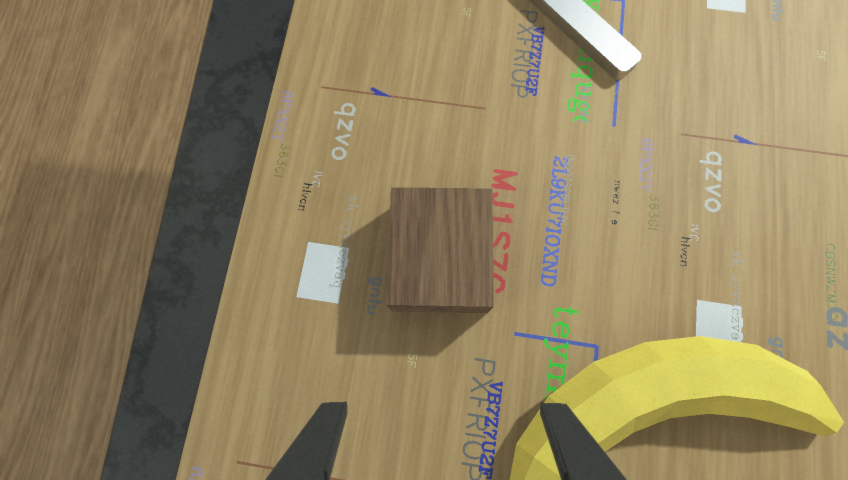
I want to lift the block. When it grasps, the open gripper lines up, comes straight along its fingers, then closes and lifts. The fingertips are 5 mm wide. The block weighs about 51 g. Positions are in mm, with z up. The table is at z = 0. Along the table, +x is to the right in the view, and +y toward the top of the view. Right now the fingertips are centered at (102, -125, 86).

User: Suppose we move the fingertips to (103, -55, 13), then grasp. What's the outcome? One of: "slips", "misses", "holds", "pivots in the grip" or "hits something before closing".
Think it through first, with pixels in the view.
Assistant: Open fingertips: (378, 252) and (507, 252)
Their height above the table: 13 mm
Way in: clear.
The fingers overlap it by 20 mm from their tips.
Width at the pads: 49 mm
Once gripped, the pads press on it head-on.
Weight: about 51 g
Center of mass: (440, 251)
The pads can hold that.
Answer: holds
